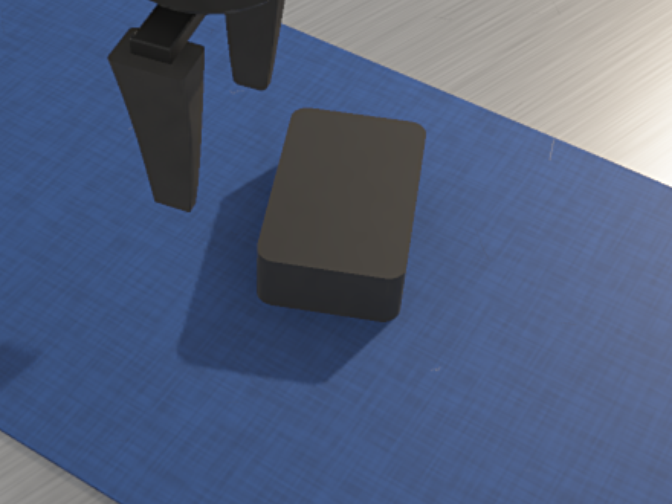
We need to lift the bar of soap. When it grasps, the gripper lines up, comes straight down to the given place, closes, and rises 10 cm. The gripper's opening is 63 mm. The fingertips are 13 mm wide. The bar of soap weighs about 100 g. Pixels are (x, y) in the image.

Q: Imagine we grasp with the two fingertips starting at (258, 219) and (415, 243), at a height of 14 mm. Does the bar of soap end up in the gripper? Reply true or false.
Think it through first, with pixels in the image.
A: Way in: clear.
The fingers overlap it by 11 mm from their tips.
Width at the pads: 56 mm
Once gripped, the pads press on it head-on.
Weight: about 100 g
Center of mass: (343, 210), 13 mm horizontally from the middle of where it's gripped
The pads can hold that.
Answer: true
